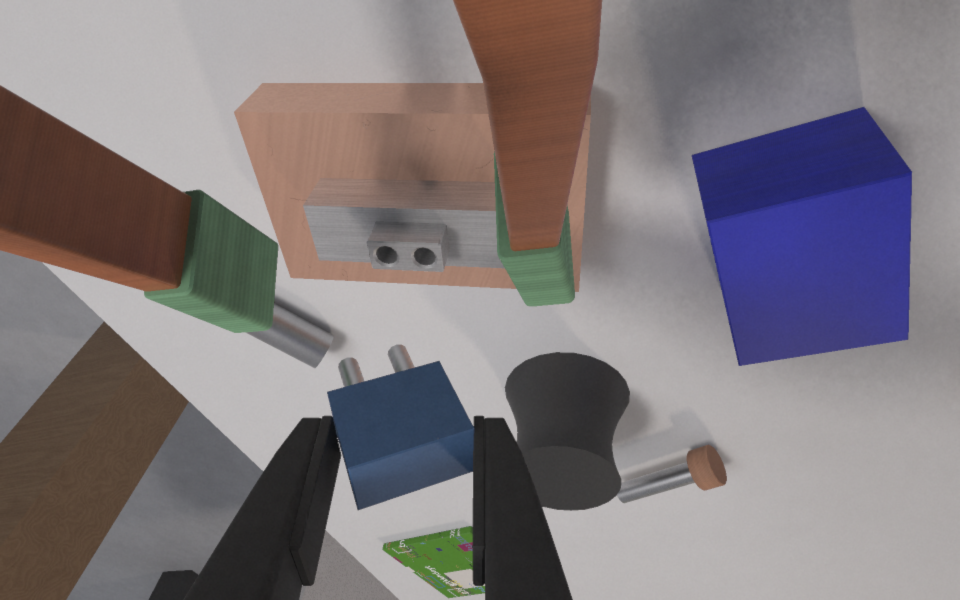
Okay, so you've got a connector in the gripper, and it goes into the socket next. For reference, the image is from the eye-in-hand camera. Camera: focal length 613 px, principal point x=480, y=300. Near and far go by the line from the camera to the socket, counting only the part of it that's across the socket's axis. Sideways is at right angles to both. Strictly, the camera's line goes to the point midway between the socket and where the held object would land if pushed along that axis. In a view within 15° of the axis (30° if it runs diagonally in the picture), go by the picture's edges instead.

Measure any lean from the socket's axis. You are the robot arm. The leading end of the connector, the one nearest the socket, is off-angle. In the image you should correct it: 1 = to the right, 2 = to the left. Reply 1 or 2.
1
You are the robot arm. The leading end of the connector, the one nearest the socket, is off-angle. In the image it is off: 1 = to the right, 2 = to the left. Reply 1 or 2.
2
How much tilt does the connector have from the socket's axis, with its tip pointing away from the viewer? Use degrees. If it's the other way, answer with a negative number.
17.1
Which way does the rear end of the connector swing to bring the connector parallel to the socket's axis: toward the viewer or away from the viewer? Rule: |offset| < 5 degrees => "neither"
Away
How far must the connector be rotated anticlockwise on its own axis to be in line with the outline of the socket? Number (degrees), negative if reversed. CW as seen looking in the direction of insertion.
2.9
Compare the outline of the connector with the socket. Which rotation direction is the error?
Clockwise
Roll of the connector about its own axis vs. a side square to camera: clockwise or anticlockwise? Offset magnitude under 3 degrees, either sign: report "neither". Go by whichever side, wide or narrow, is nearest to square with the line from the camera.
Clockwise
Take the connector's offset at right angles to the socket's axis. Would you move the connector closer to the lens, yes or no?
No
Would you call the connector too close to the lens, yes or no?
Yes
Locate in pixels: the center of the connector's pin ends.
x=372, y=358
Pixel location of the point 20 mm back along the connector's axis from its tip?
x=395, y=416
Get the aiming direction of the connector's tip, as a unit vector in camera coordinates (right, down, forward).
[-0.37, -0.54, 0.75]
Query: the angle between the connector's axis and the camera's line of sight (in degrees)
41.4 degrees
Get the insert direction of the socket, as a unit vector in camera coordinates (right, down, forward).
[0.14, -0.67, 0.73]
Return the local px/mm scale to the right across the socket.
3.3
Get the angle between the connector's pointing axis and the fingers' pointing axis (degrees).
21.9 degrees
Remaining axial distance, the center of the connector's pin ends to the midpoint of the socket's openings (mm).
48.8 mm
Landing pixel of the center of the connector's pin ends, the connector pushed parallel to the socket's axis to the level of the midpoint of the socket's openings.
x=416, y=237
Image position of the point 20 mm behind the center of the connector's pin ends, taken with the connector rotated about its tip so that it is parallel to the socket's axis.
x=348, y=426
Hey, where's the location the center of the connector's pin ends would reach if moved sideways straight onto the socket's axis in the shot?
x=360, y=377
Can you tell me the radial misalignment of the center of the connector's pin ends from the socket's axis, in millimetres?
8.8 mm
